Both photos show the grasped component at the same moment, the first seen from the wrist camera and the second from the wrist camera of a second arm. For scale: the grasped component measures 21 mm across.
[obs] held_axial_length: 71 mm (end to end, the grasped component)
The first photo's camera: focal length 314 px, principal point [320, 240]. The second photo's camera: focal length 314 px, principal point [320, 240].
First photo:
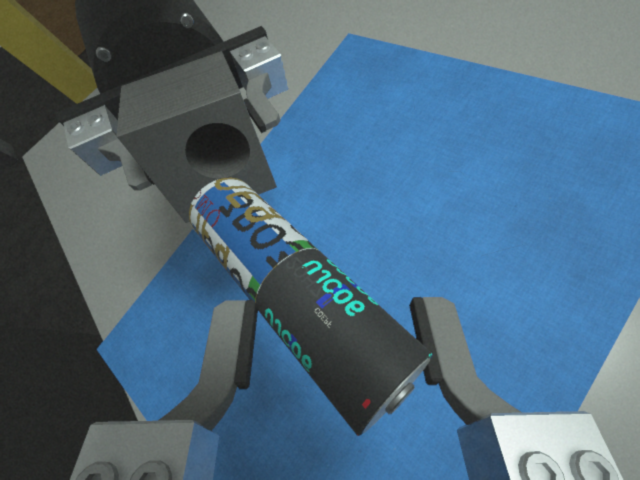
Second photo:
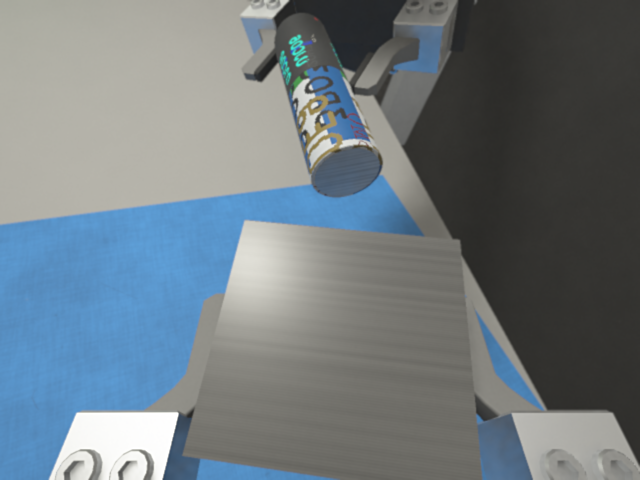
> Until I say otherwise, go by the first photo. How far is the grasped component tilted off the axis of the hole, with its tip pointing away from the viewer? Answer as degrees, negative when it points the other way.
1

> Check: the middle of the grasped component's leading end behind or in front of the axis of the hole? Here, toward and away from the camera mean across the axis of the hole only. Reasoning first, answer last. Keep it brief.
The first photo: tip at [222, 208], hole at [218, 152]
The second photo: tip at [347, 174], hole at [322, 262]
Let g be the gap along the axis, d the offset away from the first photo's camera, and s the offset to the right in the first photo
s ≈ -3.5 mm
In the first photo it looks 16.1 mm out along the axis: 0.53 g + 0.85 d + 0.02 s = 16.1
In the second photo it looks 25.4 mm out along the axis: 0.92 g - 0.38 d - 0.11 s = 25.4
Solving: g = 27.9 mm, d = 1.6 mm
Answer: behind

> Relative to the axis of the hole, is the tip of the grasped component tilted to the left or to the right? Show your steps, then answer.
Tip at [222, 208]
50 mm back along its center line: [329, 322]
If it were straight, that would be at [259, 362]
The difference has a component of 78.0 px to the right
At about 4.65 px/mm, that's 78.0 / 4.65 = 16.8 mm
Its back end leans asin(16.8 / 50) = 20° that way, so its tip points to the left
Answer: left
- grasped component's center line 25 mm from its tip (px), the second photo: [327, 117]
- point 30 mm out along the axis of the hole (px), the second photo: [335, 165]
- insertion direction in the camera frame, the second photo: [-0.12, 0.88, -0.45]
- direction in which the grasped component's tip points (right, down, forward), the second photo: [0.22, 0.84, -0.49]
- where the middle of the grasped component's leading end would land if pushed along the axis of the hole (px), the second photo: [338, 265]
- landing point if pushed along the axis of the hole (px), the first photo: [210, 158]

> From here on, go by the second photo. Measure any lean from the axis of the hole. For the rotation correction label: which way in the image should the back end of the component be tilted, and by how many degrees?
Right, 19°

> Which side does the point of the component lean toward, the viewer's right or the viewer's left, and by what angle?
The viewer's right, 19°
